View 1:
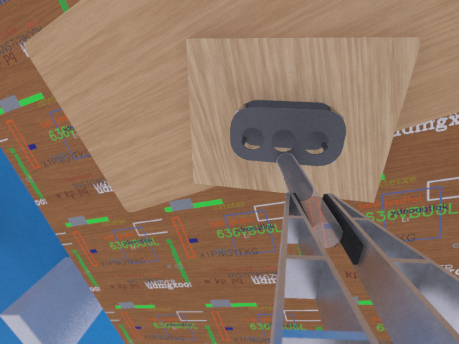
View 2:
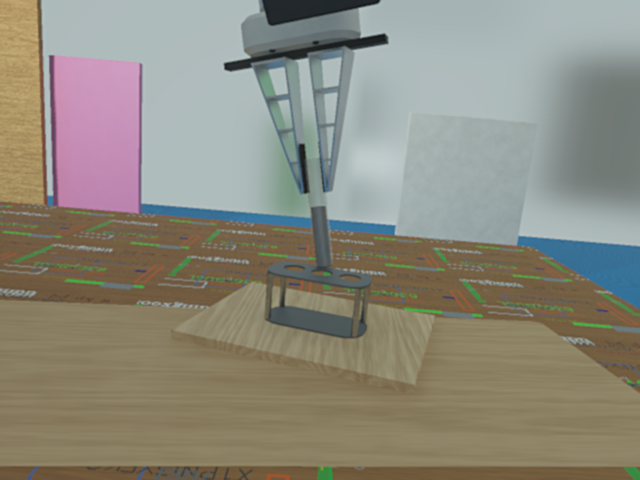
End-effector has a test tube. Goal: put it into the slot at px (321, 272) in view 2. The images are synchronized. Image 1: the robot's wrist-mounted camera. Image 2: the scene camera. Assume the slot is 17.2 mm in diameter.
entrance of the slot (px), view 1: (283, 141)
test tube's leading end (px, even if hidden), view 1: (285, 160)
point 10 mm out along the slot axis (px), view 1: (283, 145)
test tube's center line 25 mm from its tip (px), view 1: (292, 175)
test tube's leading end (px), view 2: (324, 265)
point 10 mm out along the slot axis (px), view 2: (323, 260)
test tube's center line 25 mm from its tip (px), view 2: (321, 235)
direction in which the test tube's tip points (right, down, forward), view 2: [0.10, 0.98, 0.15]
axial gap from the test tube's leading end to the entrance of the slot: 1.4 mm
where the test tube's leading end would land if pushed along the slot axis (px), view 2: (324, 267)
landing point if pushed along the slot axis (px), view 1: (285, 160)
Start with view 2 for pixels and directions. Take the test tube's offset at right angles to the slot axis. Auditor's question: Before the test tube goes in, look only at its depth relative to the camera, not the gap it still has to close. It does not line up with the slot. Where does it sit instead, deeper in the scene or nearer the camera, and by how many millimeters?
Deeper in the scene, 14.9 mm
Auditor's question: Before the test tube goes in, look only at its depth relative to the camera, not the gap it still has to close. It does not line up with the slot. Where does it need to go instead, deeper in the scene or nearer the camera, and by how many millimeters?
Nearer the camera, 14.9 mm
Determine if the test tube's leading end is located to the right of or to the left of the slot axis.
right
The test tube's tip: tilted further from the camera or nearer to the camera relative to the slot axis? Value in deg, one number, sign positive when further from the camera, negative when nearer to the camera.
-3
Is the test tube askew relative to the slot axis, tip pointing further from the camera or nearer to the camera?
nearer
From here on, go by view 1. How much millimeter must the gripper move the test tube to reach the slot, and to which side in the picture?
1.4 mm to the left
